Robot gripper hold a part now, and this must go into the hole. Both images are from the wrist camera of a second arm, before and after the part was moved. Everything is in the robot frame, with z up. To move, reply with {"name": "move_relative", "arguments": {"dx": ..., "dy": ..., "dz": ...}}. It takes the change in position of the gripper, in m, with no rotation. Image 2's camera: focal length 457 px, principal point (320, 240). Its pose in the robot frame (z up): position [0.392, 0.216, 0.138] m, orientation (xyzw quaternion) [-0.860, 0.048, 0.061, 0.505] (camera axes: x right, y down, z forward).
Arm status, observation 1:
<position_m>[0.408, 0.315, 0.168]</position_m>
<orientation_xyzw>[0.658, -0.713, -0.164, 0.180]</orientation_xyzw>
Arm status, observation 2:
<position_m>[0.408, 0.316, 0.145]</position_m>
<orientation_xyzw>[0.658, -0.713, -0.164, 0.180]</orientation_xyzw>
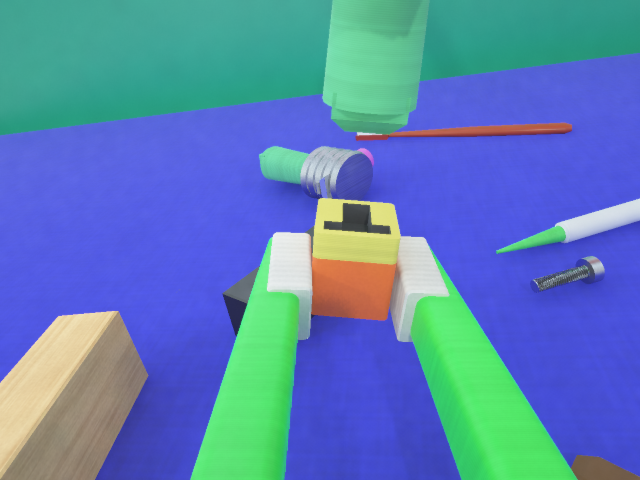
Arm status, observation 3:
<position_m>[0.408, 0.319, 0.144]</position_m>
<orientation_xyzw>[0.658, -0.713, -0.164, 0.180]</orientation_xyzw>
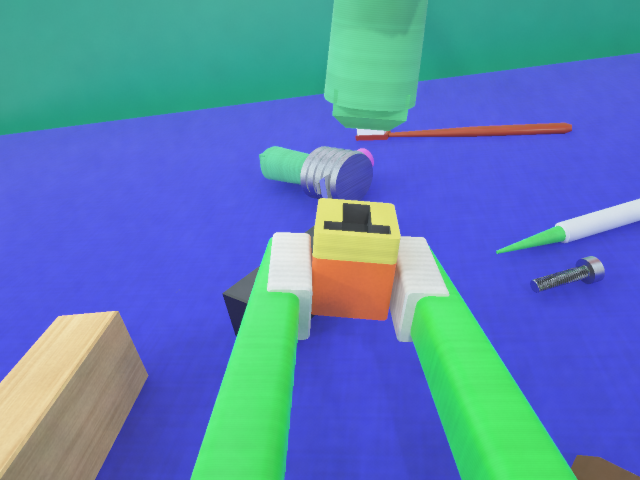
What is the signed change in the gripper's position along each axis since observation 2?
[0.000, 0.003, -0.001]

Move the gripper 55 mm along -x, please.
{"name": "move_relative", "arguments": {"dx": -0.055, "dy": 0.000, "dz": 0.000}}

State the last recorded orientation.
[0.658, -0.713, -0.164, 0.180]
